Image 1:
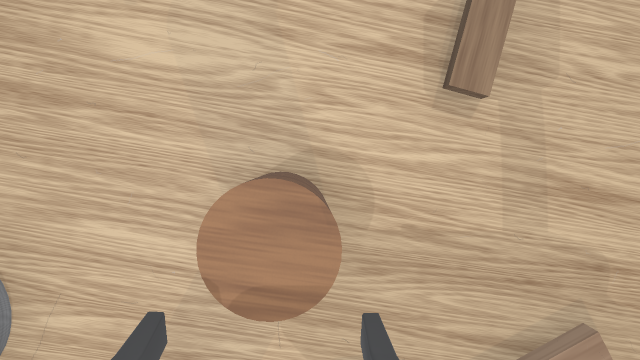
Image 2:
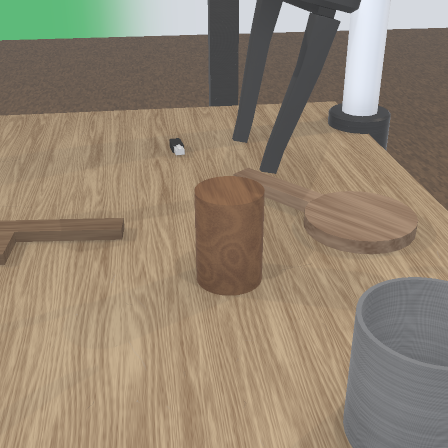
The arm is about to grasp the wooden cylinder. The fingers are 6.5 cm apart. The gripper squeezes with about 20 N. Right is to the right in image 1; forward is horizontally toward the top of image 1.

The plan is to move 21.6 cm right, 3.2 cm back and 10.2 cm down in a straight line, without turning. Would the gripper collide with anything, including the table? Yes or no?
No
